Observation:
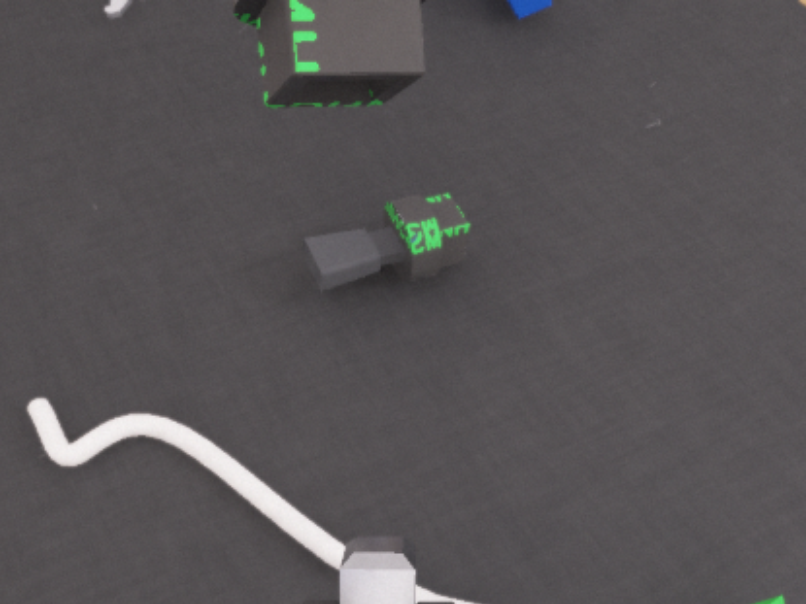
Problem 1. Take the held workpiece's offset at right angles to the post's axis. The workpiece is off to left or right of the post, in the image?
Left
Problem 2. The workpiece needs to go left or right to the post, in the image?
Right
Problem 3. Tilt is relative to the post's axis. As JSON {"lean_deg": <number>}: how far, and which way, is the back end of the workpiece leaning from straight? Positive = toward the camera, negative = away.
{"lean_deg": -5}
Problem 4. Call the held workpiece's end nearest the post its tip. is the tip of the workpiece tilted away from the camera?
no
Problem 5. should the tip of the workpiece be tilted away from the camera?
yes
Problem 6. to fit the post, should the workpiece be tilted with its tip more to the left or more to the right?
left
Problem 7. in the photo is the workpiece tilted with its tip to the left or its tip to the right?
right
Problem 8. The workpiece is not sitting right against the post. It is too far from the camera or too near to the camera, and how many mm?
Too near to the camera, by 5.3 mm.
